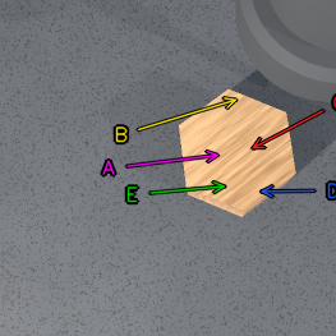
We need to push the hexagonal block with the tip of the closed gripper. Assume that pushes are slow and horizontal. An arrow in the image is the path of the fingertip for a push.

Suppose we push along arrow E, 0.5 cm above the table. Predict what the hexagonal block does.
It slides, and turns counterclockwise by about 20° (seen from above).

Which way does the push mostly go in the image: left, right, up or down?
right
